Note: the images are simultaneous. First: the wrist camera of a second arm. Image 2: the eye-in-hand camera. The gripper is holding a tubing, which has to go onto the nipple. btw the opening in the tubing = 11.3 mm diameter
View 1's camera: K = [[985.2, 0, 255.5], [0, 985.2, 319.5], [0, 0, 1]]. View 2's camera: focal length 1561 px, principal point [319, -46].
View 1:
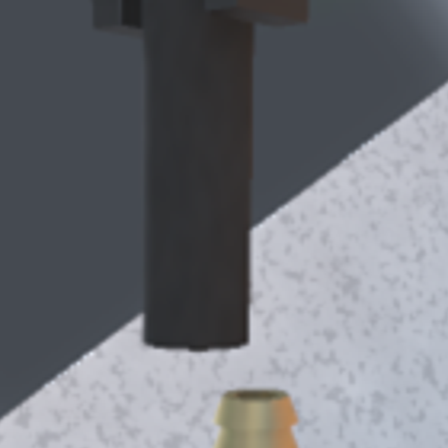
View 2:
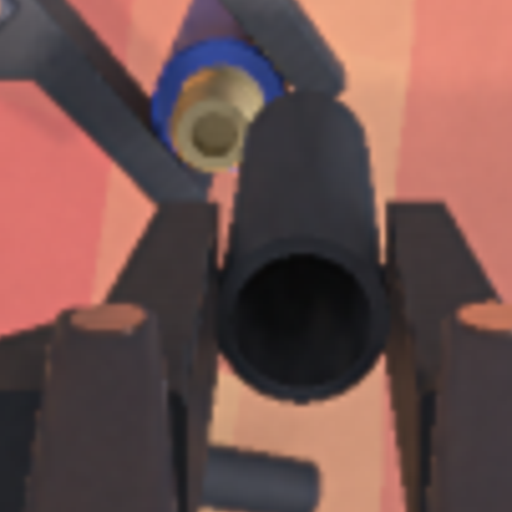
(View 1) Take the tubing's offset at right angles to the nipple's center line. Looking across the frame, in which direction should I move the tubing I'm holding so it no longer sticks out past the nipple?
To the right.

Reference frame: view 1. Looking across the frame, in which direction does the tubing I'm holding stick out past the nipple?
To the left.

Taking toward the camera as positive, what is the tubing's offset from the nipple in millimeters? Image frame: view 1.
-7 mm
